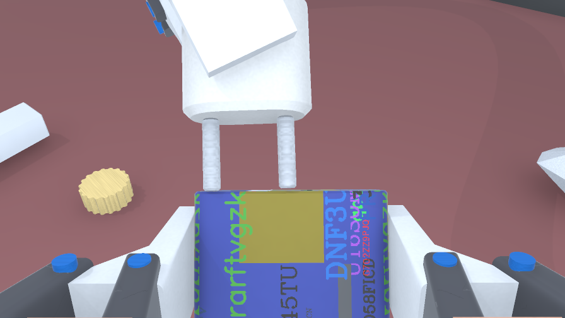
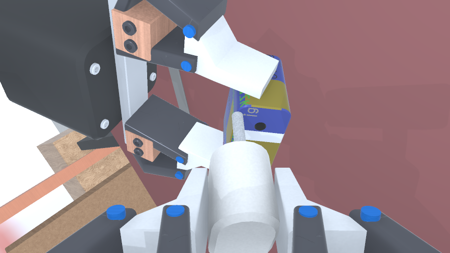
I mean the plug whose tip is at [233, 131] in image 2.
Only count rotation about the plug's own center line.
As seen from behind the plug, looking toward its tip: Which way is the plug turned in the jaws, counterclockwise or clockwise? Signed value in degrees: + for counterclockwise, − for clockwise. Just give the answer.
-8.9
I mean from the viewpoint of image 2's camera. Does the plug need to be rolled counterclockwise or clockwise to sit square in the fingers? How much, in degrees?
8.9° counterclockwise
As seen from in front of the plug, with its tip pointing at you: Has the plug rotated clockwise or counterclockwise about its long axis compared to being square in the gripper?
Counterclockwise
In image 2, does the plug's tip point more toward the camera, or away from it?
Away
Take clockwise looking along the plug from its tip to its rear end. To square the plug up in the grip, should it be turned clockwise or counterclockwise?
Clockwise
